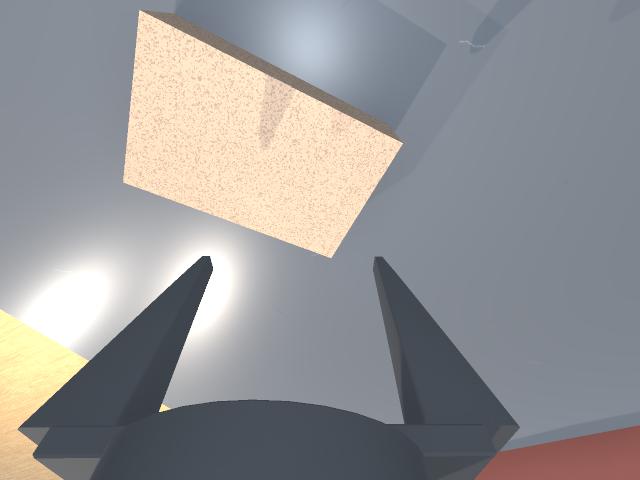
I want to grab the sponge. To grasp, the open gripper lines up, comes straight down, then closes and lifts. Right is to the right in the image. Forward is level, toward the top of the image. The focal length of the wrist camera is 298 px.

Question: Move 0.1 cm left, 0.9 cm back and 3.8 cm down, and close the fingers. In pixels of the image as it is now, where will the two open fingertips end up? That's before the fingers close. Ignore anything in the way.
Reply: (233, 229) and (358, 230)

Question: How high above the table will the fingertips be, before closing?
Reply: 2.7 cm

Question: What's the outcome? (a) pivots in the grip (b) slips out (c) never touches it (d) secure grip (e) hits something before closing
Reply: b
